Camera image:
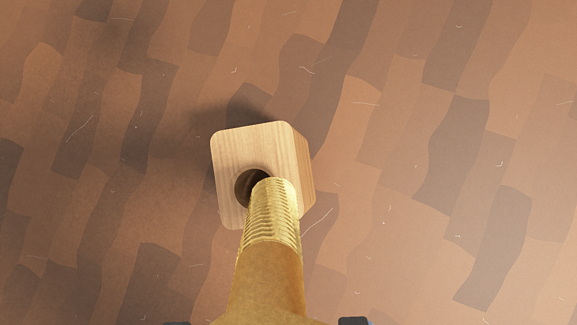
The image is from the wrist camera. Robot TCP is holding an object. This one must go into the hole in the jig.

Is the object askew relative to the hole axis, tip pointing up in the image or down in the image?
up
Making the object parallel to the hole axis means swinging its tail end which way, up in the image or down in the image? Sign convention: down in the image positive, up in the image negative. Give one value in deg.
-17.7
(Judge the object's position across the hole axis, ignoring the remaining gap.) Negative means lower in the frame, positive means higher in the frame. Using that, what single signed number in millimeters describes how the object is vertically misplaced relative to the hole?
-2.5 mm
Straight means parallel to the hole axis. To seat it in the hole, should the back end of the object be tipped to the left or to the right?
left
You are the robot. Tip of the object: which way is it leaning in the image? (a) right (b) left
b
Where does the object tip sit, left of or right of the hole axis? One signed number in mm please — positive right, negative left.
13.9
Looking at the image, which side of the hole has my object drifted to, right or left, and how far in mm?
Right, 13.9 mm
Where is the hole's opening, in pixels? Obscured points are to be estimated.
(253,189)
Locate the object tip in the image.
(273,197)
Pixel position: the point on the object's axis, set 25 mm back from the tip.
(272,222)
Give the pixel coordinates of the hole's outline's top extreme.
(253,168)
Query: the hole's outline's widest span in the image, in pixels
42
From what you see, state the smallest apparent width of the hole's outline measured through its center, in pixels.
41
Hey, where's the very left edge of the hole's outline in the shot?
(233,189)
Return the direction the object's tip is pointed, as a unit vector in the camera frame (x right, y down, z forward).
[-0.01, -0.28, 0.96]
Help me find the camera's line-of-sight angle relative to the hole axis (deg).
12.9
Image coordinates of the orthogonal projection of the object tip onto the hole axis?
(241,191)
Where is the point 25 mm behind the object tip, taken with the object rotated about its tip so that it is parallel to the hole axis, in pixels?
(261,202)
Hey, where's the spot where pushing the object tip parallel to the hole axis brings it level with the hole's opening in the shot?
(281,194)
